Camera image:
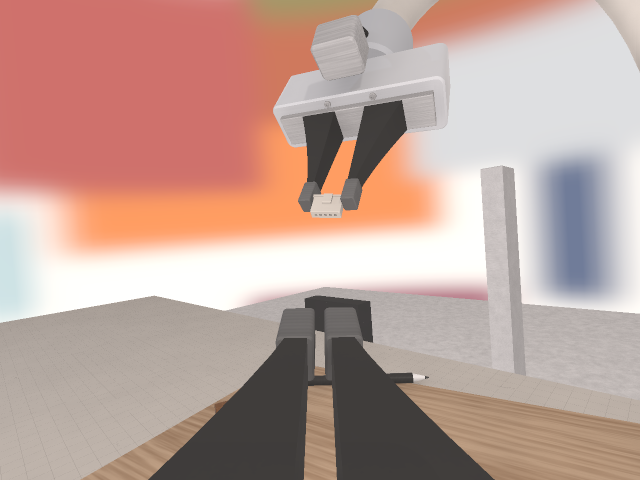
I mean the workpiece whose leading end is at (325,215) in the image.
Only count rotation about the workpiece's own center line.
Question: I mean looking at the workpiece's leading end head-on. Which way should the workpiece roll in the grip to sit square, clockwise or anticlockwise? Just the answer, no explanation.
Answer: anticlockwise
